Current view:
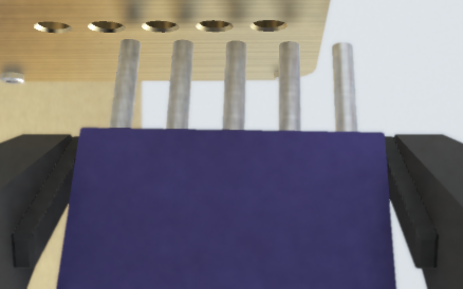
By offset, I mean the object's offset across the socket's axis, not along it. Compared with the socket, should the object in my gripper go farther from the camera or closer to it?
It should go closer to the camera.
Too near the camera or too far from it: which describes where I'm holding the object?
Too far from it.
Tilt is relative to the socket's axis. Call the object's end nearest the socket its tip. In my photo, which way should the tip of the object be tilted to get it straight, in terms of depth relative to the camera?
Toward the camera
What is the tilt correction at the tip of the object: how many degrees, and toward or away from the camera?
8° toward the camera
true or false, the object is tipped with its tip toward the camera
false
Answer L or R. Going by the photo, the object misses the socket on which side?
R
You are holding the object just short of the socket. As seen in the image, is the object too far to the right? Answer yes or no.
Yes
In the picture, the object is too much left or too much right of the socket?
Too much right
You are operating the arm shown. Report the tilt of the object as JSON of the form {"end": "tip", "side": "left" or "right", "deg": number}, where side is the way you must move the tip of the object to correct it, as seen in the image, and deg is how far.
{"end": "tip", "side": "left", "deg": 2}
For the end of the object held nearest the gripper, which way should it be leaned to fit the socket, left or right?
right
